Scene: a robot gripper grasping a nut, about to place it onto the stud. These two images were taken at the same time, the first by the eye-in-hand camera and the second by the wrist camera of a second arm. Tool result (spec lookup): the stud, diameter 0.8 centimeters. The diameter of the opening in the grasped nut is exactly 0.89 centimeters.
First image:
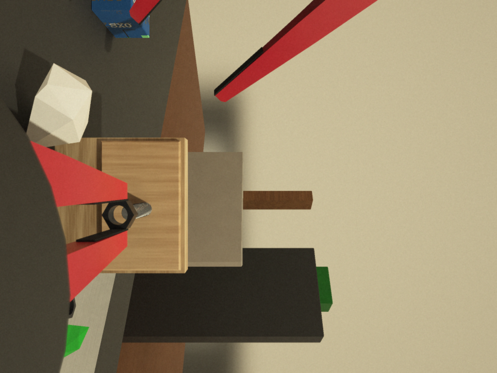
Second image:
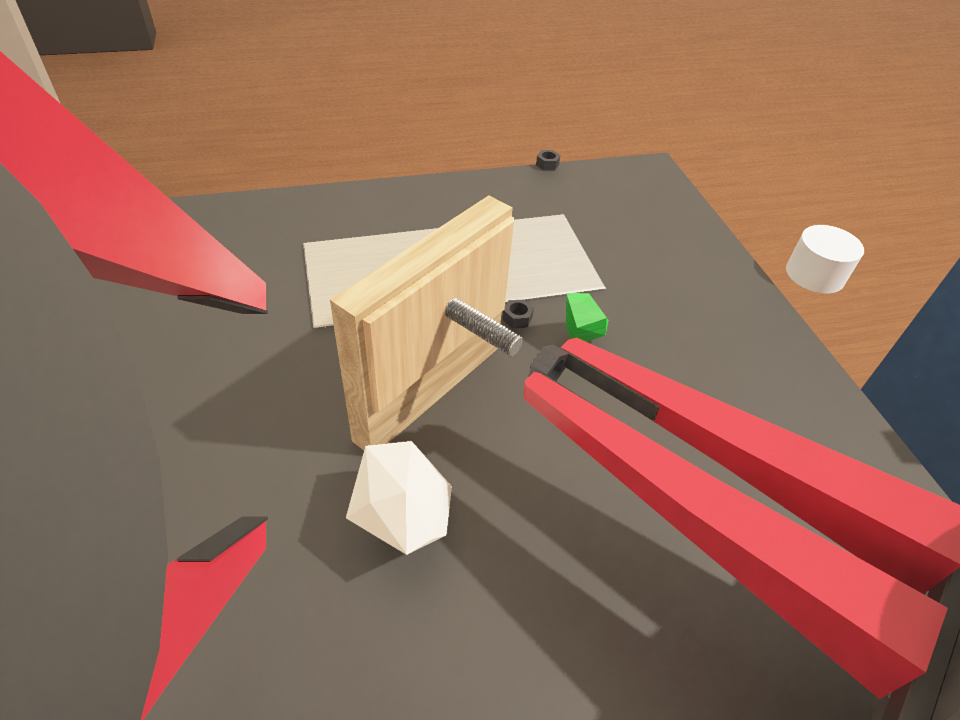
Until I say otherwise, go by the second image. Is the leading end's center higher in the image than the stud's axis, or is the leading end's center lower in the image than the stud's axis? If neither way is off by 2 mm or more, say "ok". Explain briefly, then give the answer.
Leading end at [540, 361], stud at [516, 347]
Gap along the axis ≈ 10.2 mm
Pushed straight on, it lands at [516, 346]
Its miss has a component of 0.4 px toward the top of the picture
Scale that way ≈ 2.89 px/mm
Offset = 0.4 / 2.89 = 0.1 mm
=> ok

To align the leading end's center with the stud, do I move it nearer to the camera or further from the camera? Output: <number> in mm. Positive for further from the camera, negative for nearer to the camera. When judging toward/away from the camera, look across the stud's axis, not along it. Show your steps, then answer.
The second image: leading end at [540, 361], stud at [516, 347]
The first image: leading end at [122, 213], stud at [129, 212]
Let g be the gap along the axis, d the offset away from the second image's camera, and s the offset downward in the second image
s ≈ -0.1 mm
In the second image it looks 9.4 mm out along the axis: 0.93 g + 0.37 d = 9.4
In the first image it looks 2.9 mm out along the axis: 0.31 g + 0.85 d + 0.43 s = 2.9
Solving: g = 10.2 mm, d = -0.3 mm
=> 0.3

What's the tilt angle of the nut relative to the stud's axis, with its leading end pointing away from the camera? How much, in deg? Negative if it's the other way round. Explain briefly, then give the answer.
Leading end at [540, 361]
10 mm back along its center line: [564, 376]
If it were straight, that would be at [564, 376]
The difference has a component of 0.0 px further from the camera
At about 0.87 px/mm, that's 0.0 / 0.87 = 0.0 mm
Its rear end leans asin(0.0 / 10) = 0° that way
=> 0
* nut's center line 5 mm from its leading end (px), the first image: [119, 214]
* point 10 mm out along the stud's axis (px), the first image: [122, 214]
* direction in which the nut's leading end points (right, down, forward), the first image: [0.00, 0.00, 1.00]
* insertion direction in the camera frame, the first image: [0.00, 0.00, 1.00]
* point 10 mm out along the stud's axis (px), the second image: [539, 361]
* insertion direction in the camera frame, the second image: [-0.77, -0.50, 0.40]
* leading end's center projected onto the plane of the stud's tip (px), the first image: [129, 212]

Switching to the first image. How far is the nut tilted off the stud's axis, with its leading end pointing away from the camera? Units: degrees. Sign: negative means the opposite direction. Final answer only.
0
